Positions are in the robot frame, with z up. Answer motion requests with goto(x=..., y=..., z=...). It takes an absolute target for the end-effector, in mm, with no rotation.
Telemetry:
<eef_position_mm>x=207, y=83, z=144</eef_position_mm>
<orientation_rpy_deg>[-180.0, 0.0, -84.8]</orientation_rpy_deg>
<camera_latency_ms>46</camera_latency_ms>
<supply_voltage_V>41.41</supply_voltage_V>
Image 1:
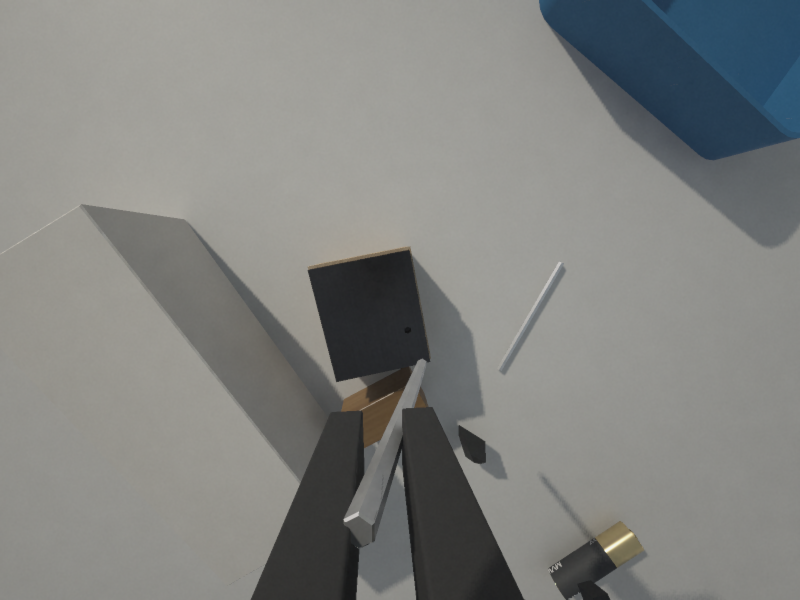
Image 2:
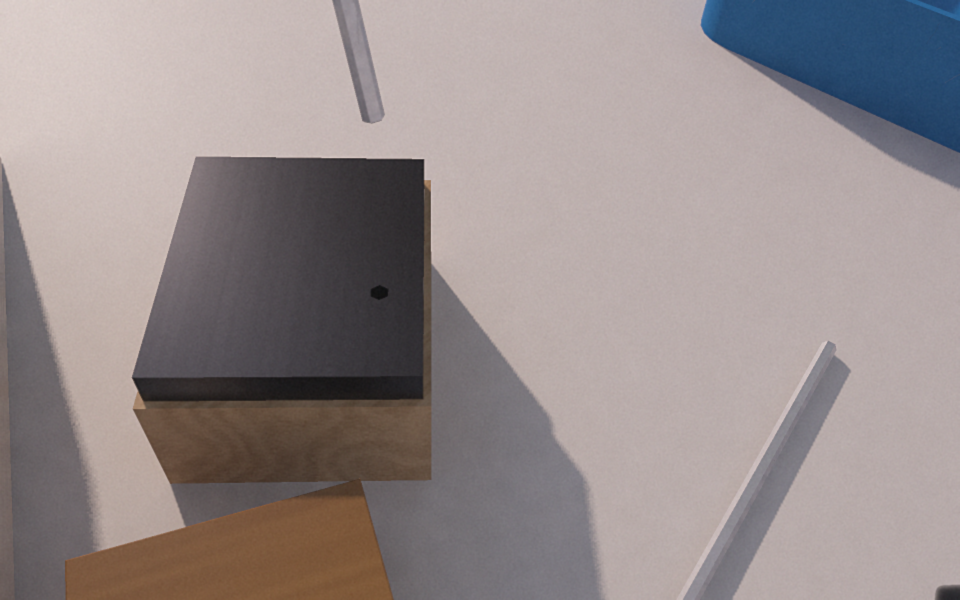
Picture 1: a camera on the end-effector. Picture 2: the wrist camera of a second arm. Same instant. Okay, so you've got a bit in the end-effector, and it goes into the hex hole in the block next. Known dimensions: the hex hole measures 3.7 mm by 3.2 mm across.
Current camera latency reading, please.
46 ms
